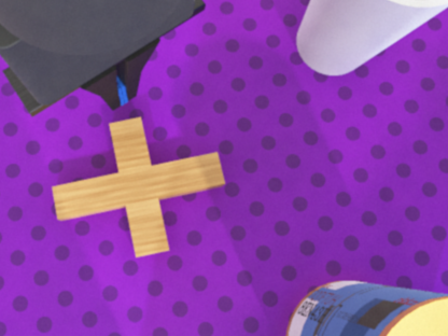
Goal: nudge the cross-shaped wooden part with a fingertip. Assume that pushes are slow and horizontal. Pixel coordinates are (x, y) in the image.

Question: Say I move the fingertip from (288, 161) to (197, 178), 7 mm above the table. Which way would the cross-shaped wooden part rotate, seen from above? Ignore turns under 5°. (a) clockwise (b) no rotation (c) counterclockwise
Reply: b

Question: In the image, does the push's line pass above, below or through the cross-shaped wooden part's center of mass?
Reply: Through it

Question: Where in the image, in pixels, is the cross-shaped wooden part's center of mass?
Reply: (138, 186)
